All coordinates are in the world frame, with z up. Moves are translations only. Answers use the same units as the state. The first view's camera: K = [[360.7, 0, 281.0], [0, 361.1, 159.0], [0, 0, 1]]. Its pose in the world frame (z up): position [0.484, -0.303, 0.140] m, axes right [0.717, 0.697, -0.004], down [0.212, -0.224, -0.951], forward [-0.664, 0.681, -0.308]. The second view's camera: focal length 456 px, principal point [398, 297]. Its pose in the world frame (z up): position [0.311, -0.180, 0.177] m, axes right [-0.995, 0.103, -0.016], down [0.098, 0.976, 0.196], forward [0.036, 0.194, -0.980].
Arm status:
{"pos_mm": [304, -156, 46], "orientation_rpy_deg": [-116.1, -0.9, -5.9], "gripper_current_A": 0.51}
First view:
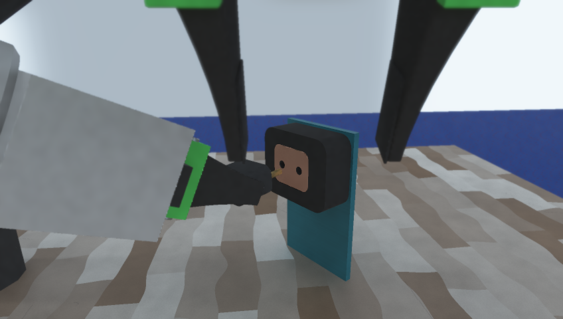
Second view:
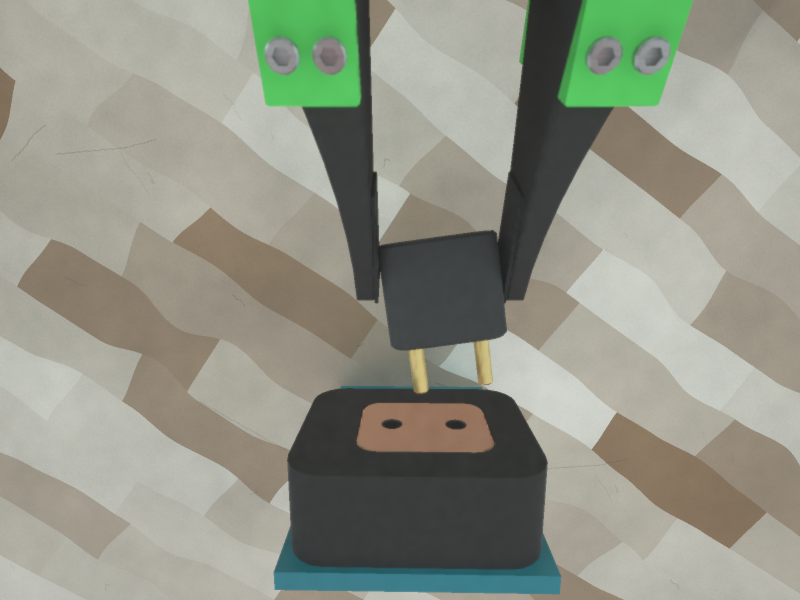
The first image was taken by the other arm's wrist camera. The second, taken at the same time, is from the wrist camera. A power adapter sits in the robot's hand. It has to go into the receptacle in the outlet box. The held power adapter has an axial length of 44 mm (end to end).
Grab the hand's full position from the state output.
[304, -156, 46]
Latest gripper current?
0.51 A
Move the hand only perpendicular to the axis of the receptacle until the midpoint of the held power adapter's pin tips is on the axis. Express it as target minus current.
[9, -1, 0]
